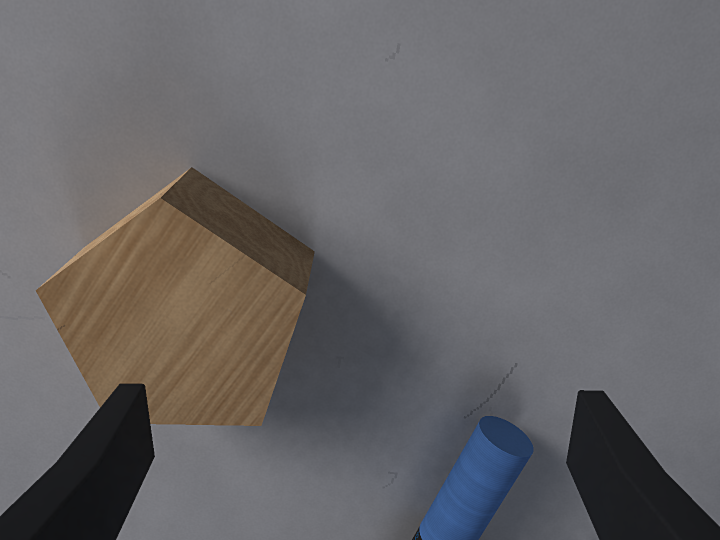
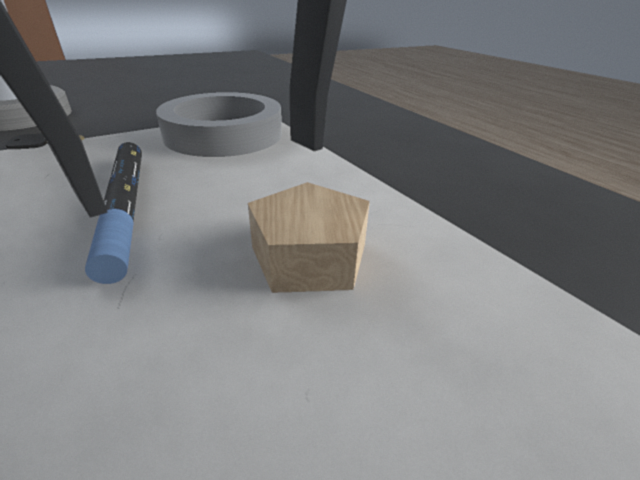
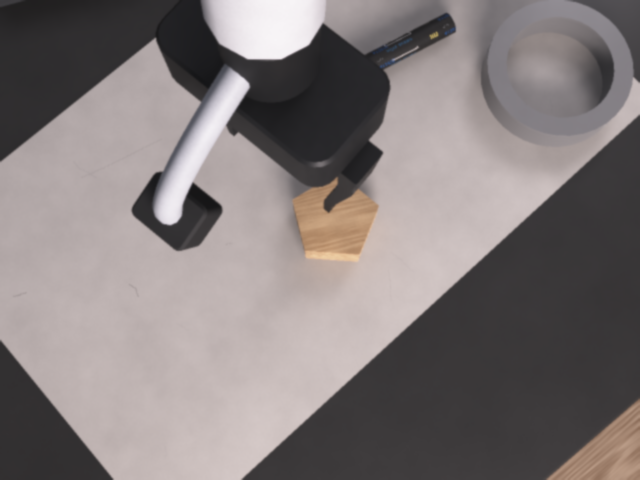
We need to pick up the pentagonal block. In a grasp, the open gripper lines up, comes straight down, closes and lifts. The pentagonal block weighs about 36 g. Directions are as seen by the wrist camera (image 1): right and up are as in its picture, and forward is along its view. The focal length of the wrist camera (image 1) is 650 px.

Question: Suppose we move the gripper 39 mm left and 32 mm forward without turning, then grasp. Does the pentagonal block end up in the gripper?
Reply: No.

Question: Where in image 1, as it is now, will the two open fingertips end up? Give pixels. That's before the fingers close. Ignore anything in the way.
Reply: [24, 387] and [353, 392]
